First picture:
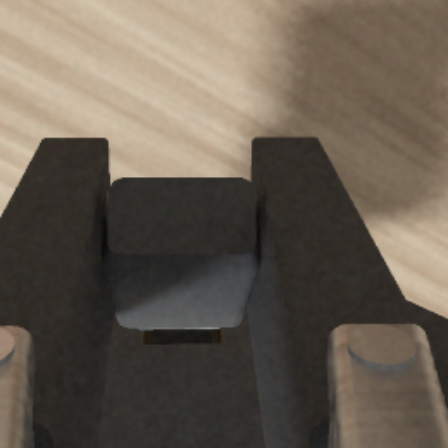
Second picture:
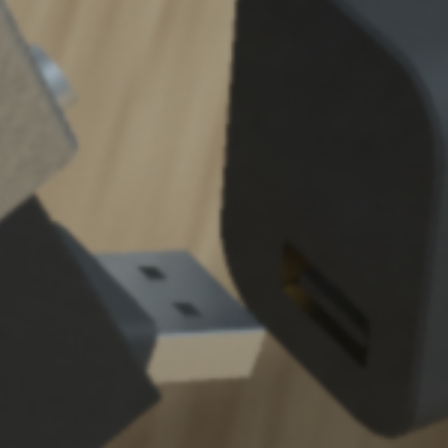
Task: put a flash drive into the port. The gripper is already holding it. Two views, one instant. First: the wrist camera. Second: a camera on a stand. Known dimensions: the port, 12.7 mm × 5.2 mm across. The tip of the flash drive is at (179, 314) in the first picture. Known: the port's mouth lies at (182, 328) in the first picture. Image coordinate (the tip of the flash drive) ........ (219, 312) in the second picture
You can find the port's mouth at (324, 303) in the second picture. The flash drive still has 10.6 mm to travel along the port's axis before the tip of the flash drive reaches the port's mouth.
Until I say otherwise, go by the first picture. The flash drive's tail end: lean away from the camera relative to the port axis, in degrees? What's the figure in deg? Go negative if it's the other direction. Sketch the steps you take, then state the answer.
Tip at (179, 314)
30 mm back along its center line: (180, 257)
If it were straight, that would be at (178, 190)
The difference has a component of 61.0 px nearer to the camera
At about 7.17 px/mm, that's 61.0 / 7.17 = 8.5 mm
Its tail end leans asin(8.5 / 30) = 16° that way, so its tip points further from the camera
Final answer: -16
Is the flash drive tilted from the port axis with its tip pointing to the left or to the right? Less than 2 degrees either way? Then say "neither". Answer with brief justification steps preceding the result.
Tip at (179, 314)
30 mm back along its center line: (180, 257)
If it were straight, that would be at (178, 190)
The difference has a component of 2.2 px to the right
At about 8.6 px/mm, that's 2.2 / 8.6 = 0.3 mm
Its tail end leans asin(0.3 / 30) = 1° that way, so its tip points to the left
Final answer: neither
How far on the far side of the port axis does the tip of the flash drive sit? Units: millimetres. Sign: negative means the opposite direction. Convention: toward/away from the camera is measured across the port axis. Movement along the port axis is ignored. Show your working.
The first picture: tip at (179, 314), port at (182, 328)
The second picture: tip at (219, 312), port at (324, 303)
Let g be the gap along the axis, d the offset away from the first picture's camera, and s the offset to the right in the first picture
s ≈ -0.4 mm
In the first picture it looks 2.1 mm out along the axis: 0.46 g + 0.89 d = 2.1
In the second picture it looks 8.1 mm out along the axis: 0.88 g + 0.33 d + 0.35 s = 8.1
Solving: g = 10.5 mm, d = -3.1 mm
Final answer: -3.1
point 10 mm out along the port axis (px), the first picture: (182, 296)
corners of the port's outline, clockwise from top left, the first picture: (142, 314), (222, 313), (223, 343), (141, 344)
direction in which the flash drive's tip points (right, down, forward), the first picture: [-0.02, 0.43, 0.90]
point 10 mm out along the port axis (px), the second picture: (220, 339)
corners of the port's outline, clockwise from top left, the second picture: (284, 236), (371, 320), (365, 371), (279, 287)
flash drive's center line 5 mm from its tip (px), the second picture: (168, 315)
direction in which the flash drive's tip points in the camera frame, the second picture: [0.75, -0.06, 0.65]
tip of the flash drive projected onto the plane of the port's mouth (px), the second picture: (330, 274)
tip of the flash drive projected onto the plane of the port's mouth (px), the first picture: (179, 348)
